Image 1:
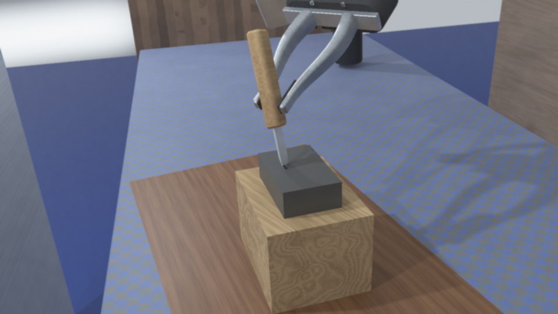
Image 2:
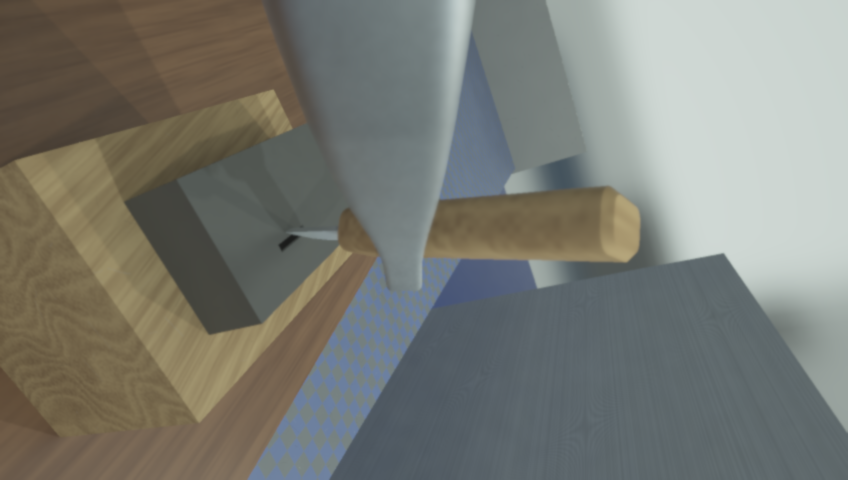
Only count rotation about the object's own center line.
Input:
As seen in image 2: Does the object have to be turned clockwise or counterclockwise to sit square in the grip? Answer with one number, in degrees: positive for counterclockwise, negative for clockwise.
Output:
-12
